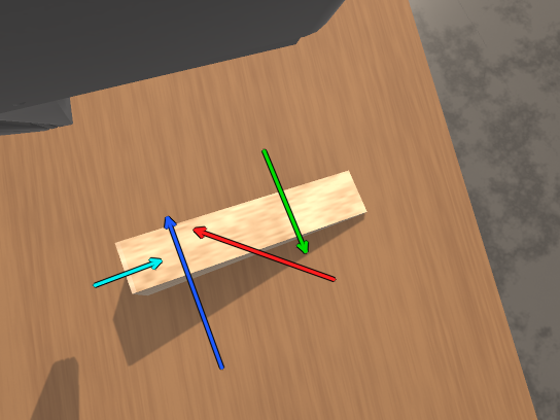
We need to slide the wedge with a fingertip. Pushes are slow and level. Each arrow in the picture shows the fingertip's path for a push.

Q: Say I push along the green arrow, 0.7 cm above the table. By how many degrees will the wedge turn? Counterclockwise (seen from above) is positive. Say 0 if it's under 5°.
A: -33
